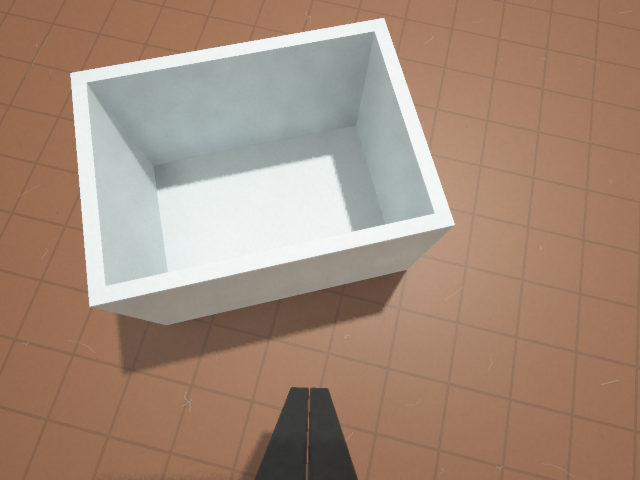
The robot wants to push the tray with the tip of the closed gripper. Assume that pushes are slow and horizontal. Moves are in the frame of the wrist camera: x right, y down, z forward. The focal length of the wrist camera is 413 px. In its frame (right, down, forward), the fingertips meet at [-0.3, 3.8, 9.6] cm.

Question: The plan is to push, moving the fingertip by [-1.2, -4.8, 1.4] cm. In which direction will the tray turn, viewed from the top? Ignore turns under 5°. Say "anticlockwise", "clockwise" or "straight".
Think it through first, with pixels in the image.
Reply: The push goes from [309, 402] to [265, 199].
In the image, it goes mostly up.
The center of mass is at [266, 192]. Projected to the push's height, it's at [255, 152].
The push's line passes through the center of mass.
Pushing up, through the center of mass, slides it with almost no turn.
Answer: straight

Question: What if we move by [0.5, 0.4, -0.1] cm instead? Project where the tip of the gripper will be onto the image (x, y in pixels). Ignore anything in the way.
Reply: [329, 423]

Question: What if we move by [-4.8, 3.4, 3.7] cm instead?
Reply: [163, 463]

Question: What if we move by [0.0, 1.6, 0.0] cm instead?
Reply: [309, 472]

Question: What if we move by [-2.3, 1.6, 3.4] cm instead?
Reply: [239, 409]
